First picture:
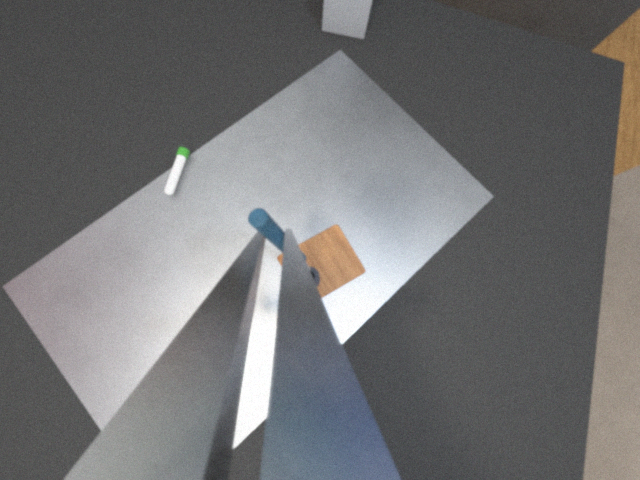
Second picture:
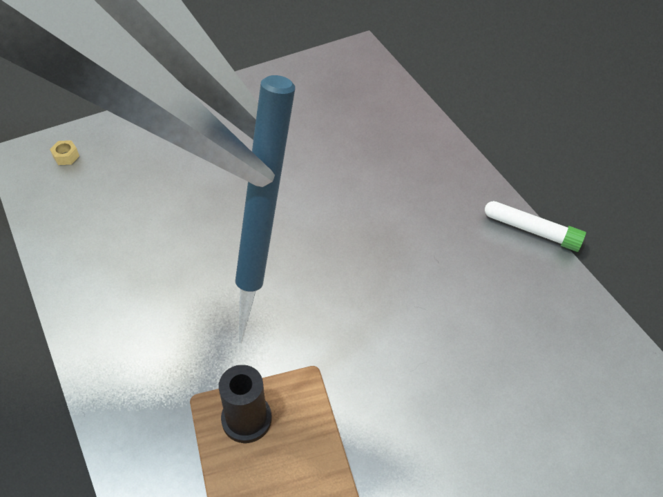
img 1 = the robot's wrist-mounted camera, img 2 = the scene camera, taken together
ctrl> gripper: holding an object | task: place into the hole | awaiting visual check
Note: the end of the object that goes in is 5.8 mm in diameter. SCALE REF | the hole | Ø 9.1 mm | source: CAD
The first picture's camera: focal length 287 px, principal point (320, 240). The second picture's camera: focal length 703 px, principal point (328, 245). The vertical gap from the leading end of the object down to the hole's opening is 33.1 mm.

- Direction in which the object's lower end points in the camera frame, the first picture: [0.20, 0.32, 0.93]
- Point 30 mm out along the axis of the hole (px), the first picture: (310, 272)
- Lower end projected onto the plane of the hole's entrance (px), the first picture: (309, 273)
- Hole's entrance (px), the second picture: (240, 384)
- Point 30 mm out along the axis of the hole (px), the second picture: (234, 346)
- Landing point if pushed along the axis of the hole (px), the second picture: (246, 384)
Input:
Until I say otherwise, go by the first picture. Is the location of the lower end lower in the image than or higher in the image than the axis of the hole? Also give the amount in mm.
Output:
2 mm higher
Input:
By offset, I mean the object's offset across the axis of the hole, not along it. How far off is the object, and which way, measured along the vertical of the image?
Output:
2 mm toward the top
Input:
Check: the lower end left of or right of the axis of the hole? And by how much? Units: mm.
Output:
1 mm left
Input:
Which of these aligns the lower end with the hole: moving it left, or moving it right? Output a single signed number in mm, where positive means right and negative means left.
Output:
1
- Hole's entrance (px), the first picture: (309, 276)
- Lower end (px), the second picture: (240, 342)
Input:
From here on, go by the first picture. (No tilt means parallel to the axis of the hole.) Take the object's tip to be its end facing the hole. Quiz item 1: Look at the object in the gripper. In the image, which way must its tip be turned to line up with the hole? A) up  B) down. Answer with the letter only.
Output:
A
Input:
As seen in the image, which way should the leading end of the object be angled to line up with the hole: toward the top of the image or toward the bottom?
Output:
top
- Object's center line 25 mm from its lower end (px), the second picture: (247, 292)
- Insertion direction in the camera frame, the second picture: [-0.02, 0.61, 0.79]
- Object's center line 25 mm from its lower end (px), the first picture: (301, 260)
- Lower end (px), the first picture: (309, 268)
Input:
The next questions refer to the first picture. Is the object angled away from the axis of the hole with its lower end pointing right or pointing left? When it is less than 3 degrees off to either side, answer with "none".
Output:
Right
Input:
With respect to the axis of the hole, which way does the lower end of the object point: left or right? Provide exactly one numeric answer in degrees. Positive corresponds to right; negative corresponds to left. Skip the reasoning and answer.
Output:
14.4
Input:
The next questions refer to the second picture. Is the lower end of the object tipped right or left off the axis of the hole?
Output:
Left
